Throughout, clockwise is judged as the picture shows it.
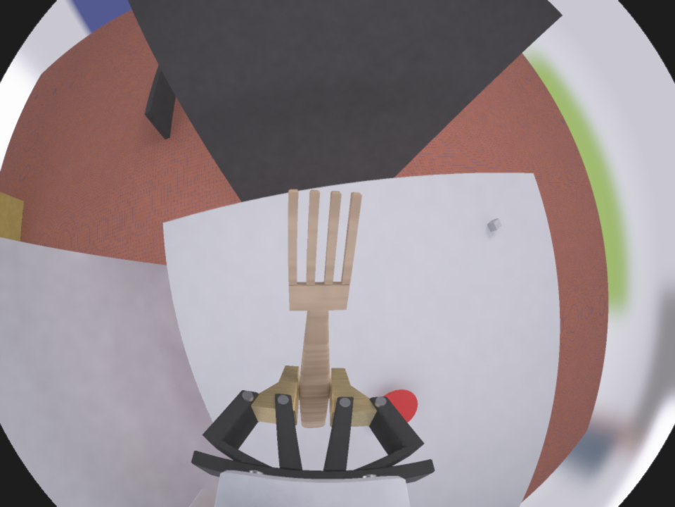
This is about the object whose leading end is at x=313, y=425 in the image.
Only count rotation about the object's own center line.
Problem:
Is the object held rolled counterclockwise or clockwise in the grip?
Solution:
Counterclockwise
